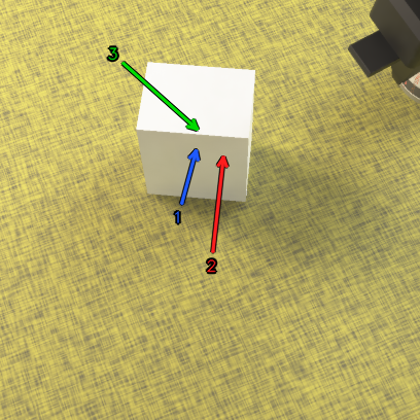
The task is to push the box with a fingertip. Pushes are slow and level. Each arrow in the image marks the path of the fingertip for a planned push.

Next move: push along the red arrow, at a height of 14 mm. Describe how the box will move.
It slides, and turns counterclockwise by about 40° (seen from above).
